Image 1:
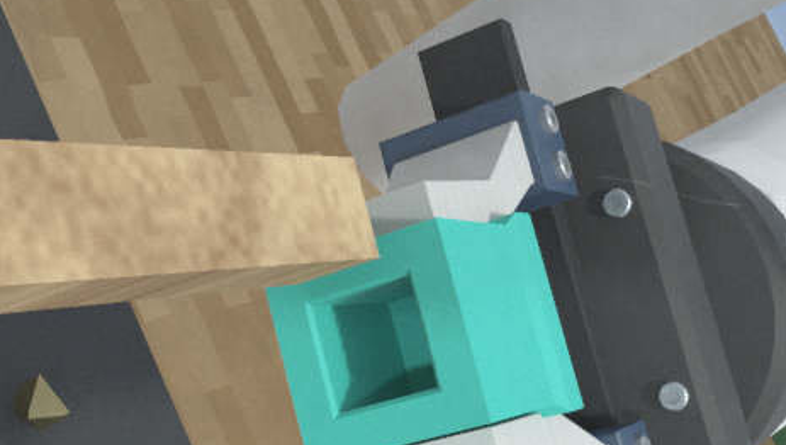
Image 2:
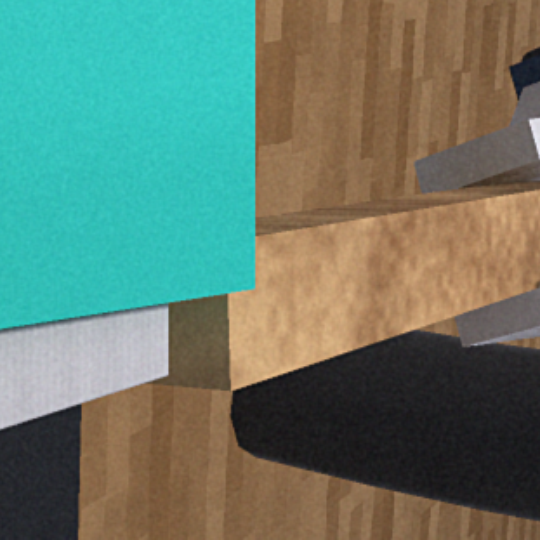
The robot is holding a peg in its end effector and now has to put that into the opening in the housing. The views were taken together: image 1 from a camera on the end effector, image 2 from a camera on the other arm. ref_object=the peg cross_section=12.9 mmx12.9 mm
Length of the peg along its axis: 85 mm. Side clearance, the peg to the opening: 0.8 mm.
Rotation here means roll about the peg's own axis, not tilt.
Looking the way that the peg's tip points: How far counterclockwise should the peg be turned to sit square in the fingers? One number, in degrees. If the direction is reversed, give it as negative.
-17
